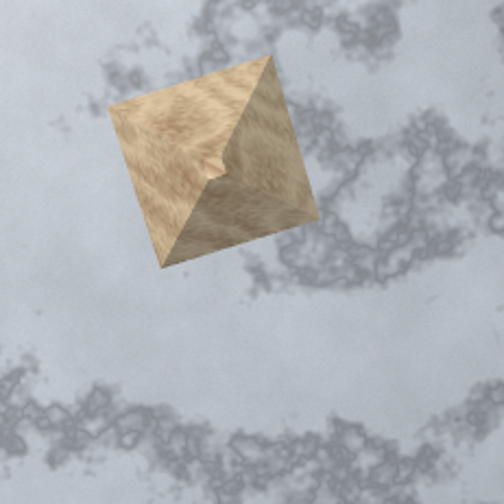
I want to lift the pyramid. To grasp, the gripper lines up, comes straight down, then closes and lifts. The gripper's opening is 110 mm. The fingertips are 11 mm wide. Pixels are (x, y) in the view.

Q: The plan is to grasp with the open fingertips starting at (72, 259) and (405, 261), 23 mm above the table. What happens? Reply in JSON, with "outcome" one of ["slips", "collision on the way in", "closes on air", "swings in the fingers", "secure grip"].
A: {"outcome": "closes on air"}
